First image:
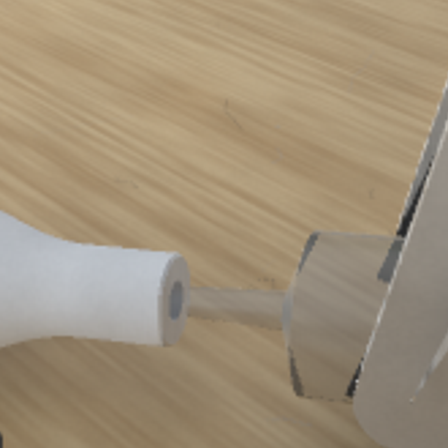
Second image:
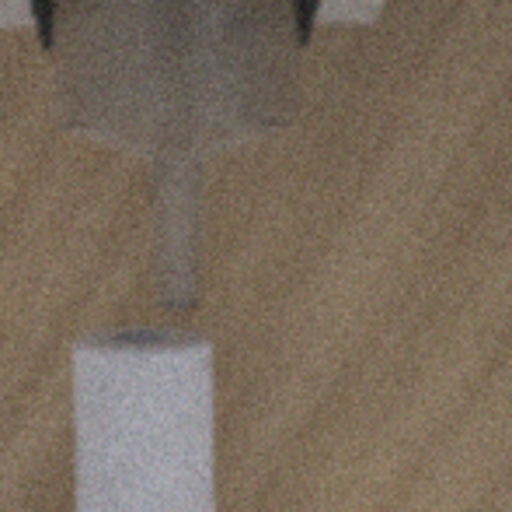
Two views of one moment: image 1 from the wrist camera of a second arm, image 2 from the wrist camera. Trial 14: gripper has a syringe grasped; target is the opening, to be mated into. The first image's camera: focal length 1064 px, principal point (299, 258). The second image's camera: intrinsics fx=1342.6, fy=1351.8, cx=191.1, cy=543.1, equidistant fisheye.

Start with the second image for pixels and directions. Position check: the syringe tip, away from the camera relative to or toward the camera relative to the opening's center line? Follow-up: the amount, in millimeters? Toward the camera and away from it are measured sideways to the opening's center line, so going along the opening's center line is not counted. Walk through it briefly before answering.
The second image: tip at (178, 304), opening at (141, 337)
The first image: tip at (190, 301), opening at (176, 300)
Let g be the gap along the axis, d the offset away from the second image's camera, and s the offset to the right in the second image
s ≈ 3.3 mm
In the second image it looks 2.8 mm out along the axis: 0.98 g + 0.18 d = 2.8
In the first image it looks -0.1 mm across the axis (down is positive): 0.74 d + 0.67 s = -0.1
Solving: g = 3.4 mm, d = -3.1 mm
Answer: Toward, 3.1 mm
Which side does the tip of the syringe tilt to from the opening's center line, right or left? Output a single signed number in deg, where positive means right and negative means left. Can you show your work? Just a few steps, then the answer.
Tip at (178, 304)
20 mm back along its center line: (175, 72)
If it were straight, that would be at (175, 72)
The difference has a component of 0.1 px right
At about 11.86 px/mm, that's 0.1 / 11.86 = 0.0 mm
Its rear end leans asin(0.0 / 20) = 0° that way
Answer: 0
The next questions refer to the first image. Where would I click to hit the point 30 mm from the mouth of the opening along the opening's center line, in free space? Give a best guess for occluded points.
(402, 324)
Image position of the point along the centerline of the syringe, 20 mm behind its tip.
(344, 317)
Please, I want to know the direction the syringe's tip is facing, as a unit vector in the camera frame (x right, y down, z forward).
[-0.97, -0.09, 0.21]
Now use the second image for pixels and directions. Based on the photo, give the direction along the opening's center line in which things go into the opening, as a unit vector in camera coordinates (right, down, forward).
[0.01, 0.94, 0.33]
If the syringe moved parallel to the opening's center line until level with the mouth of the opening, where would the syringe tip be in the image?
(178, 342)
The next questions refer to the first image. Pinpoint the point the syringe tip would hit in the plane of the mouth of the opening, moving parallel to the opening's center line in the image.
(165, 298)
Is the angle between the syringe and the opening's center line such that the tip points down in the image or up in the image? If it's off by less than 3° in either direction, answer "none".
none
